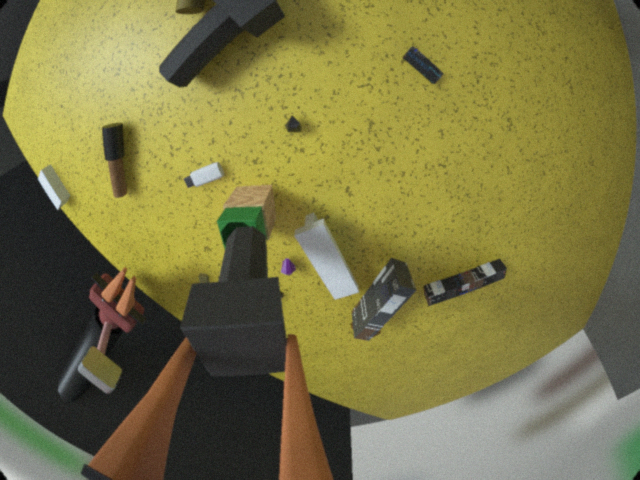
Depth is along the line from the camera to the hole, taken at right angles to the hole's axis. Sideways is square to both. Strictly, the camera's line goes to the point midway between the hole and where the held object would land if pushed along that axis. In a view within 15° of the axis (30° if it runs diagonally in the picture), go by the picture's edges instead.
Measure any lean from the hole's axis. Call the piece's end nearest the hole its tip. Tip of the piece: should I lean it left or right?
Right.
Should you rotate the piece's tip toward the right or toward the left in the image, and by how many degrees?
Toward the right, 8°
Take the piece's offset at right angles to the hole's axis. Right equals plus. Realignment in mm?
-8.2 mm
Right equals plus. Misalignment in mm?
8.2 mm
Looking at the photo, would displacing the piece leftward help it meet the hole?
Yes
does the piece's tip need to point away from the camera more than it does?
no
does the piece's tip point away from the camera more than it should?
yes
